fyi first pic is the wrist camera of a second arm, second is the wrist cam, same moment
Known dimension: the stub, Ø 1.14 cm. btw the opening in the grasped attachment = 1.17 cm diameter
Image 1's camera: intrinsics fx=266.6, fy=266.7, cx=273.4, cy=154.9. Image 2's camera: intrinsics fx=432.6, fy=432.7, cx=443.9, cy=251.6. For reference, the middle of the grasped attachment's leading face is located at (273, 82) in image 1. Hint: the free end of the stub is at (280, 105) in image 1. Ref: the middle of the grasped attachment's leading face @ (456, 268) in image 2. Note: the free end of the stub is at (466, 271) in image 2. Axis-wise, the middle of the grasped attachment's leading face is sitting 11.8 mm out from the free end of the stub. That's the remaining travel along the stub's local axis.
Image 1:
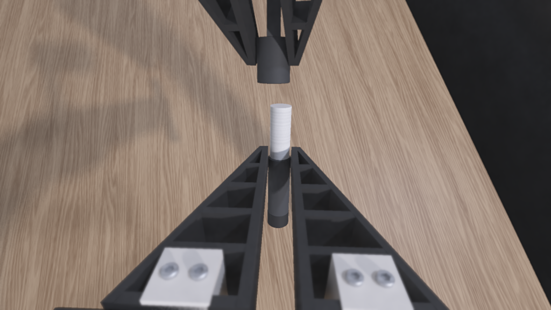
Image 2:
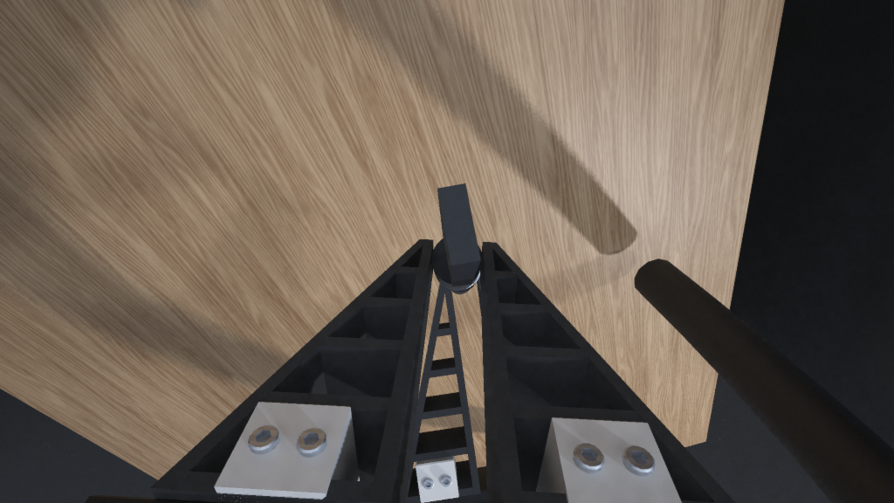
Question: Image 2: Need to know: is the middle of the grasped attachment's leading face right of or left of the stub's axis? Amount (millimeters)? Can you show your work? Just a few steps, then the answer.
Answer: Leading end at (456, 268), stub at (466, 271)
Gap along the axis ≈ 11.8 mm
Pushed straight on, it lands at (455, 271)
Its miss has a component of 10.4 px left
Scale that way ≈ 2.46 px/mm
Offset = 10.4 / 2.46 = 4.2 mm
So: left, 4.2 mm
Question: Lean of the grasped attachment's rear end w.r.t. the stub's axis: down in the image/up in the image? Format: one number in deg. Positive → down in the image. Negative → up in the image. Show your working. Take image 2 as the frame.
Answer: Leading end at (456, 268)
50 mm back along its center line: (457, 241)
If it were straight, that would be at (462, 250)
The difference has a component of 9.3 px up in the image
At about 3.74 px/mm, that's 9.3 / 3.74 = 2.5 mm
Its rear end leans asin(2.5 / 50) = 3° that way, so its leading end points down in the image
So: -3
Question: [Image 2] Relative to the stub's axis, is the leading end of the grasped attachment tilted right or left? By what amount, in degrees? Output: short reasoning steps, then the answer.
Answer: Leading end at (456, 268)
50 mm back along its center line: (457, 241)
If it were straight, that would be at (462, 250)
The difference has a component of 4.1 px left
At about 3.78 px/mm, that's 4.1 / 3.78 = 1.1 mm
Its rear end leans asin(1.1 / 50) = 1° that way, so its leading end points right
So: right, 1 degree
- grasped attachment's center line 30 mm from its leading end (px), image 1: (273, 18)
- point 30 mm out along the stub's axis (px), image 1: (282, 44)
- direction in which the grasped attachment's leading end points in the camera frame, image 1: [0.00, 0.94, 0.34]
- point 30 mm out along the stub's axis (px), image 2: (470, 264)
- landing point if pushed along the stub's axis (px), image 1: (273, 105)
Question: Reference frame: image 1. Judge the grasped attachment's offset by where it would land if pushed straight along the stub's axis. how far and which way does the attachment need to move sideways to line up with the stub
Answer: 4.1 mm right
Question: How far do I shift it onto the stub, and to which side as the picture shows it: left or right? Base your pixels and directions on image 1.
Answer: 4.1 mm to the right
